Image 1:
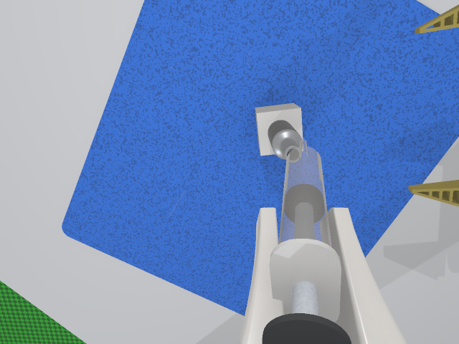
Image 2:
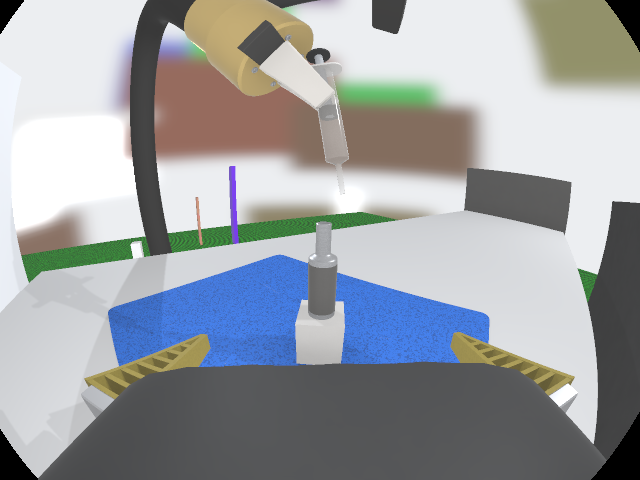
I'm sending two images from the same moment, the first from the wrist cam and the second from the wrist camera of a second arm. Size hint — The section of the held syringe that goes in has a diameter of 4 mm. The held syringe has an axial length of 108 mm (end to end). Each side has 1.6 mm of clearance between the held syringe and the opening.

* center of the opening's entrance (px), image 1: (293, 154)
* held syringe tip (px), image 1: (303, 141)
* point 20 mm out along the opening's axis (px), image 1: (298, 164)
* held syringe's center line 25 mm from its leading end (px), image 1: (303, 164)
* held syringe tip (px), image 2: (342, 193)
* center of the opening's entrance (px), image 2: (323, 223)
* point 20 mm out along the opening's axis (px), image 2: (324, 192)
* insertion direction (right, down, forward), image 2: [-0.01, 0.97, 0.24]
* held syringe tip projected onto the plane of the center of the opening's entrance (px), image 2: (341, 224)
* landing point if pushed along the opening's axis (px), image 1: (297, 134)
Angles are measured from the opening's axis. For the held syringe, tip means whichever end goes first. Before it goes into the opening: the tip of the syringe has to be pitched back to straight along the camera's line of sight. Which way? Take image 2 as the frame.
Away from the lens
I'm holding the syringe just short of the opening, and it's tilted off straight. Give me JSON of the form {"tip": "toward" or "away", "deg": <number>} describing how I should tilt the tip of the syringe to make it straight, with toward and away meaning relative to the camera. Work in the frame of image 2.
{"tip": "away", "deg": 10}
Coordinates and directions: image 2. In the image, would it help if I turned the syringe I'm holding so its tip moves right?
No
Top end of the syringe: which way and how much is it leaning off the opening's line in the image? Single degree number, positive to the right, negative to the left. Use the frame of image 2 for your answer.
-10°
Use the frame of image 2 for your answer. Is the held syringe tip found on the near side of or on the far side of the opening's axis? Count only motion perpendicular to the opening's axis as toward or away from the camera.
near side
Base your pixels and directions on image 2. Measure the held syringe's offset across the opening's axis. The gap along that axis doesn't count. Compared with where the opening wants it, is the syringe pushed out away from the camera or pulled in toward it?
Pulled in
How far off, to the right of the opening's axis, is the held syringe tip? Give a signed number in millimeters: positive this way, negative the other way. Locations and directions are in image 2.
11.5
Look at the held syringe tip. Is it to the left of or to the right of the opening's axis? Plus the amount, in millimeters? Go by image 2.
11.5 mm right
